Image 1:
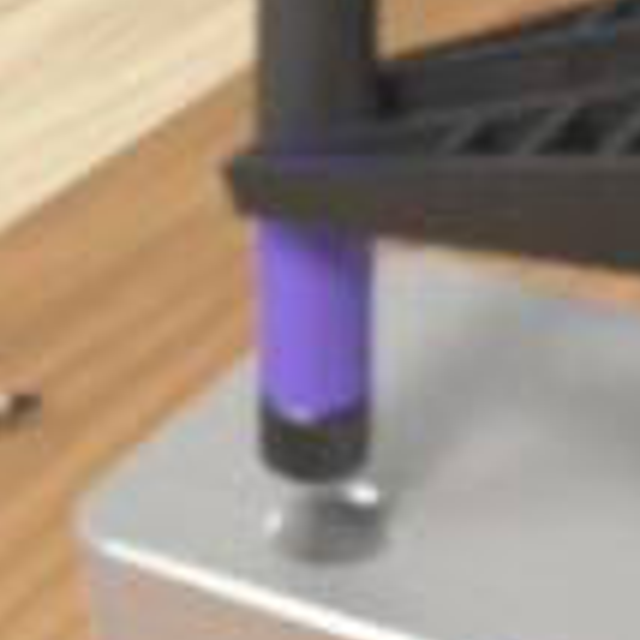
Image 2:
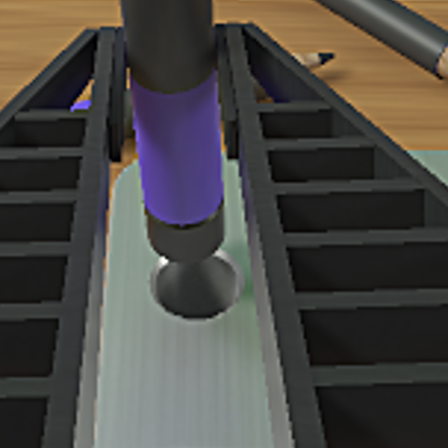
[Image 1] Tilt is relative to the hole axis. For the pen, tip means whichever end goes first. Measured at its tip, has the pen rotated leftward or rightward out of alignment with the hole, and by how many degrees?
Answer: Leftward, 4°

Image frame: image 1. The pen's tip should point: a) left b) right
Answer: b

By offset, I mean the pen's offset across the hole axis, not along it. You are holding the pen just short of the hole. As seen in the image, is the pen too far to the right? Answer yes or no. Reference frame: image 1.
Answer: No

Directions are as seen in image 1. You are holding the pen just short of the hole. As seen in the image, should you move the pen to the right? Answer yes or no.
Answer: Yes

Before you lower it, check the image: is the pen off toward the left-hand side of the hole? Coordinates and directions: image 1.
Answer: Yes

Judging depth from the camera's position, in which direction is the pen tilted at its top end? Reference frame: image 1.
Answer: Toward the camera's position

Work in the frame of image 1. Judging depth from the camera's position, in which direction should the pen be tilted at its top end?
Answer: Away from the camera's position
